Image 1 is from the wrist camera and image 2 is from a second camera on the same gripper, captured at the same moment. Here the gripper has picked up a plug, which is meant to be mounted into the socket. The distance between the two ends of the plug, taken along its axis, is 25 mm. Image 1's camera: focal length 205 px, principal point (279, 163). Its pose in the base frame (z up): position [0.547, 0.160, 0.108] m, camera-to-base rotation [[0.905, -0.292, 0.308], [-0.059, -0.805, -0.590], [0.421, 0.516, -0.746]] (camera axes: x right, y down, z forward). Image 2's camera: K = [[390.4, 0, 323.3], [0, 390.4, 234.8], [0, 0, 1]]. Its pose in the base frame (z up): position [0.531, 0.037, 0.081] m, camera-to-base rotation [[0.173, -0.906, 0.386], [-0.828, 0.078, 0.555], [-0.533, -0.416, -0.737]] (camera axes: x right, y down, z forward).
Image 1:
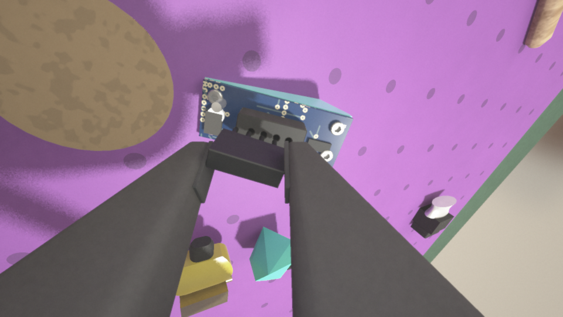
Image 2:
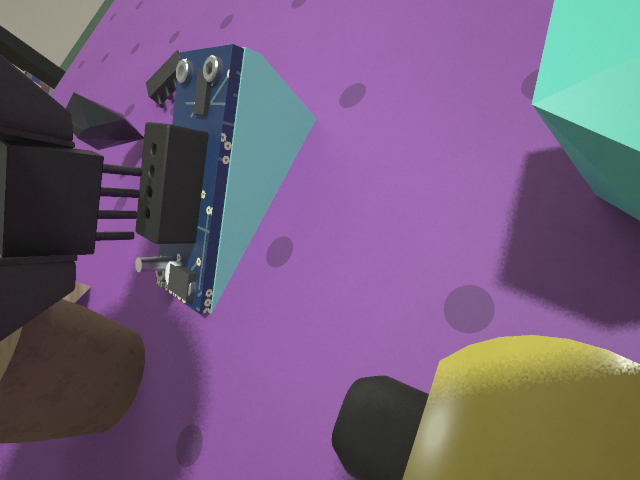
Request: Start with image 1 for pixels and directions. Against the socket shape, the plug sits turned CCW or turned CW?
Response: CW
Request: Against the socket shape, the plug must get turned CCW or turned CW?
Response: CCW
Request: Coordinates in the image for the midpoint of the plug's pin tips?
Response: (255, 135)
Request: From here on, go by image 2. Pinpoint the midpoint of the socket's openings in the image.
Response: (150, 182)
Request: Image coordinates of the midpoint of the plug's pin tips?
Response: (136, 204)
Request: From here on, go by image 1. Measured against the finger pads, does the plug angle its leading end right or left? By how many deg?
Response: 1° right
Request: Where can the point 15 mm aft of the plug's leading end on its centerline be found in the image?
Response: (249, 153)
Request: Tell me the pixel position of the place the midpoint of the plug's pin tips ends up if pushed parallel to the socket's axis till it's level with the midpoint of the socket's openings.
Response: (256, 133)
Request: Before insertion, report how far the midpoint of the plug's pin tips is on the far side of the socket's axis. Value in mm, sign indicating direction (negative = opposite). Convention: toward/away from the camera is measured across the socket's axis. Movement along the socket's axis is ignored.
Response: -0.2
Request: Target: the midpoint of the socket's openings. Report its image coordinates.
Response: (269, 136)
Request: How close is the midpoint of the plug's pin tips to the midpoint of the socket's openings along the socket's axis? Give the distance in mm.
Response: 2.7 mm
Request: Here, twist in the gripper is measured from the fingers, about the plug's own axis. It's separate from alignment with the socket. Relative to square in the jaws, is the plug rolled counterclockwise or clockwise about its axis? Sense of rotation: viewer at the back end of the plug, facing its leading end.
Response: Clockwise
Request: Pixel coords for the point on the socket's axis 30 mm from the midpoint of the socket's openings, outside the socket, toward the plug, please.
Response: (265, 176)
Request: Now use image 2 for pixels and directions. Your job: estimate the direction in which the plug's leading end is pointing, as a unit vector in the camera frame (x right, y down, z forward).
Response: [0.64, -0.03, 0.76]
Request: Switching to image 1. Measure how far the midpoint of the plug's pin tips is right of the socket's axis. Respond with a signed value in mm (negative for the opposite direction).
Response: -5.5
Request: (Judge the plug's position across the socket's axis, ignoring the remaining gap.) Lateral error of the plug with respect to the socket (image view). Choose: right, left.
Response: Left
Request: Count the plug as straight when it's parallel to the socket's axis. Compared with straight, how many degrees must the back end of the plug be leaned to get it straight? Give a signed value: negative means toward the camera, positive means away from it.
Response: -2°
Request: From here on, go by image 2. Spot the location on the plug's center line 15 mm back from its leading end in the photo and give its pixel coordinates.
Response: (61, 201)
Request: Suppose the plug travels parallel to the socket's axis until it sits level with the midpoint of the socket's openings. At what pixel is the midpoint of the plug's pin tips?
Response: (148, 204)
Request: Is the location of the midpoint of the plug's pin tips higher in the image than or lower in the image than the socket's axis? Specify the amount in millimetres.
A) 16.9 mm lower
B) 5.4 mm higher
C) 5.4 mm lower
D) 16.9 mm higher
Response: C
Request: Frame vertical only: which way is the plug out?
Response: Toward the bottom
